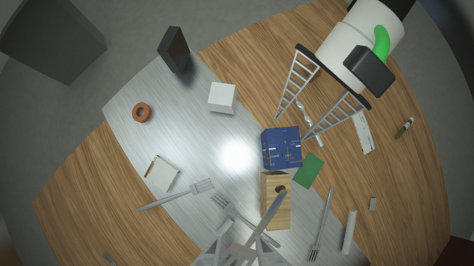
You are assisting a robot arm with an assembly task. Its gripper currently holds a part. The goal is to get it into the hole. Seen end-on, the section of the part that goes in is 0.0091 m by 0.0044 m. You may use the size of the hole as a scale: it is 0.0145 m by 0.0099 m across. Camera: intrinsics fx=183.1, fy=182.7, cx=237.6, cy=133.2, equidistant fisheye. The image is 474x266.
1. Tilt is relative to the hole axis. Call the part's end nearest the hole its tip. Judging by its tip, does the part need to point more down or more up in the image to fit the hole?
down
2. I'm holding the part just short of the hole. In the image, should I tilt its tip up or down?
Down
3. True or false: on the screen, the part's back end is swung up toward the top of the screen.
False
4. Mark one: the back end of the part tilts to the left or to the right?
left
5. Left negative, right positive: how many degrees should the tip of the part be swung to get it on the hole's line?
-26°
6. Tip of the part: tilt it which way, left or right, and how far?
26° to the left
